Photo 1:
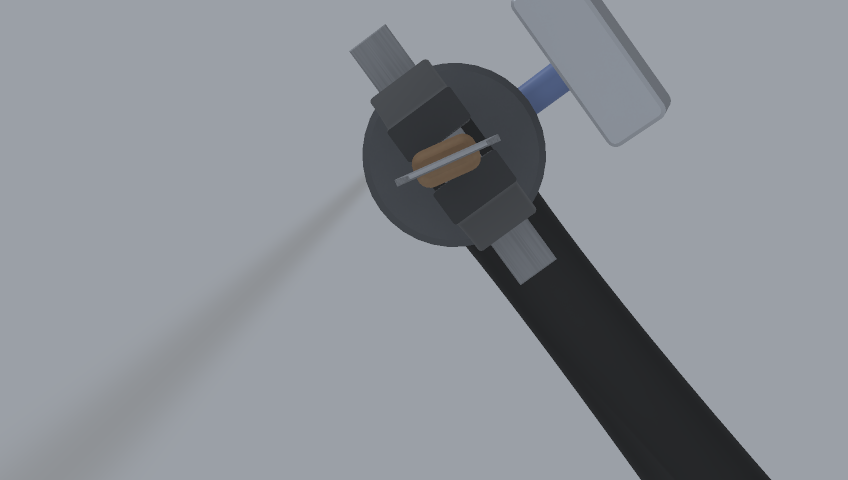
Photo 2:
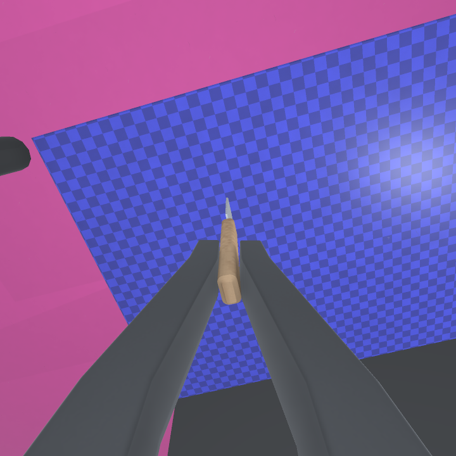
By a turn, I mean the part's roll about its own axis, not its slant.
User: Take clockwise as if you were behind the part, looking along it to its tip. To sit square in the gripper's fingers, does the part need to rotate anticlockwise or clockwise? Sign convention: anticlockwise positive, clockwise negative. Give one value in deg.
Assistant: -12
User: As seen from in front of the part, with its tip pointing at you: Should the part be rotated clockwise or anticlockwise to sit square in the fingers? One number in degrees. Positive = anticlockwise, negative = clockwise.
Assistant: 12
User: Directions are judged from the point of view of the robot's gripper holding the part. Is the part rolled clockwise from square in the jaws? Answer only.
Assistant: no
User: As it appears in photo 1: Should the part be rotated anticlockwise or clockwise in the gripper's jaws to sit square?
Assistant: anticlockwise
